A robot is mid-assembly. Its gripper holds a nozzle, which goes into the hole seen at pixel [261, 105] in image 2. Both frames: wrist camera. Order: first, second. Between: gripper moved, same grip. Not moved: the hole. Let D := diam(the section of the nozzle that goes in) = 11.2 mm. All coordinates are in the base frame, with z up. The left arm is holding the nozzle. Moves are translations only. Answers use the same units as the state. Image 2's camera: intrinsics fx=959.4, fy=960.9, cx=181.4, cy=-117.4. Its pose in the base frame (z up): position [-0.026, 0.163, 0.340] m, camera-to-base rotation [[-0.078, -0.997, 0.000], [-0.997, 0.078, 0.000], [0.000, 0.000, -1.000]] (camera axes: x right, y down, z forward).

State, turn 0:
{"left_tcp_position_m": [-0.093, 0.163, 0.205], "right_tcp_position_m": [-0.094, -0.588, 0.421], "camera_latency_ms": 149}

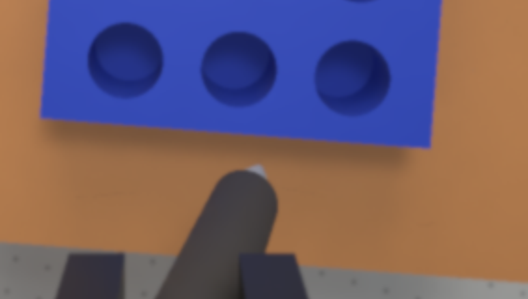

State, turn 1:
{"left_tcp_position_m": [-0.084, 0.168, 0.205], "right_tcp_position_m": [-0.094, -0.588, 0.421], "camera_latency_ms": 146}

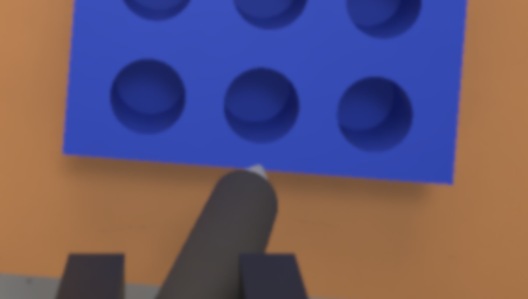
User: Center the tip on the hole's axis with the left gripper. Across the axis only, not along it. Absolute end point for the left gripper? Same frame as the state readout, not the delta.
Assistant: [-0.074, 0.165, 0.205]
